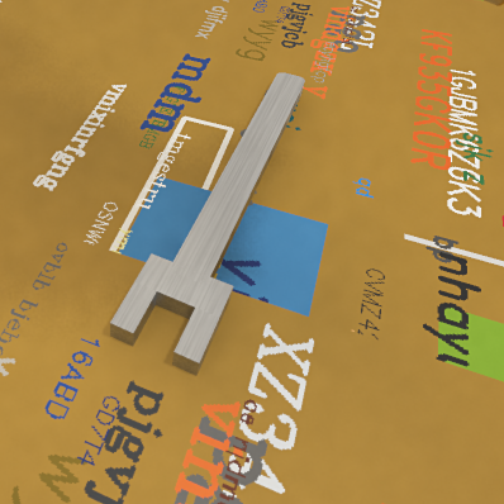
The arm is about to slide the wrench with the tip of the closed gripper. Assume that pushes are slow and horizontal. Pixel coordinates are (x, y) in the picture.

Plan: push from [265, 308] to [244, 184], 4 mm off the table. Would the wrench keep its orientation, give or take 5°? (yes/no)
yes
